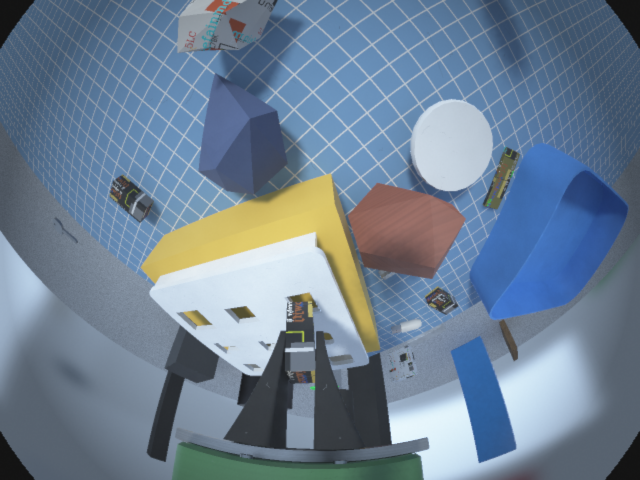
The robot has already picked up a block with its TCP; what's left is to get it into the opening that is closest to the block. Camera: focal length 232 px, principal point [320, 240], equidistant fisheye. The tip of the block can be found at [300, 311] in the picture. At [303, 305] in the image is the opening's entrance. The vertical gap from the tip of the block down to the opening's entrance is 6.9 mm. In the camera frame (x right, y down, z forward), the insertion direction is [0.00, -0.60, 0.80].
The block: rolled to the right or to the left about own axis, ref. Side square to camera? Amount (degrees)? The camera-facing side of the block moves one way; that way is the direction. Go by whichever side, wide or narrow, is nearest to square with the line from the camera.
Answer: 5° left
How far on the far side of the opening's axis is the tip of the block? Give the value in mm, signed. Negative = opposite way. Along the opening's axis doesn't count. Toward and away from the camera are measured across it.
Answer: -3.1
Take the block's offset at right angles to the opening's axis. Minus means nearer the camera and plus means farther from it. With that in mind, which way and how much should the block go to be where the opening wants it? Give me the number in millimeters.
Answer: +3.1 mm
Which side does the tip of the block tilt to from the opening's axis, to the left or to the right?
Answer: Left
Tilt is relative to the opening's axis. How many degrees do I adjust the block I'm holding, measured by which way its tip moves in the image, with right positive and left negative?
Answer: 3°
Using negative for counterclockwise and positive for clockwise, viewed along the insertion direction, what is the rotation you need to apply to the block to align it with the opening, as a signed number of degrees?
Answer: -17°
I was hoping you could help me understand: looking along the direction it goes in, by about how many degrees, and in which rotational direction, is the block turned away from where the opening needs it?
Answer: 17° clockwise
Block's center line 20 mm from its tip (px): [301, 340]
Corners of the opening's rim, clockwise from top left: [286, 298], [309, 293], [320, 312], [298, 315]
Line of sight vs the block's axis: 54°
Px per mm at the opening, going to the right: 1.6
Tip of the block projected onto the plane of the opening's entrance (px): [301, 302]
